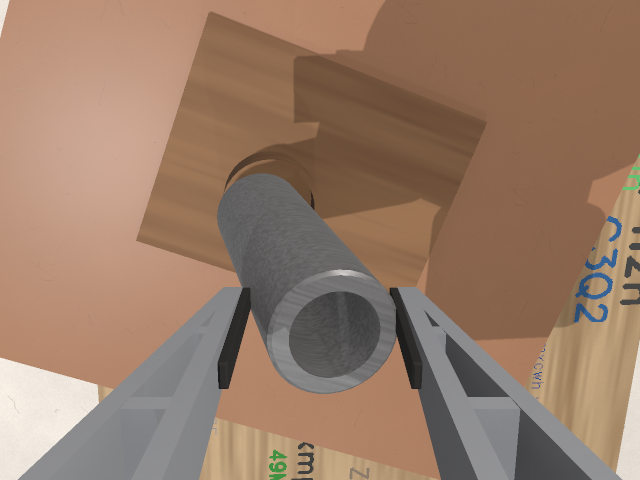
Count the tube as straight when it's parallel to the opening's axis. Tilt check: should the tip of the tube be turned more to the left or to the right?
right

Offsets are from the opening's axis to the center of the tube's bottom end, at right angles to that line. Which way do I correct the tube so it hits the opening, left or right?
right

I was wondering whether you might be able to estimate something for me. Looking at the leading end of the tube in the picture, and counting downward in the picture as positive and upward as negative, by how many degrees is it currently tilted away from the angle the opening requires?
-2°
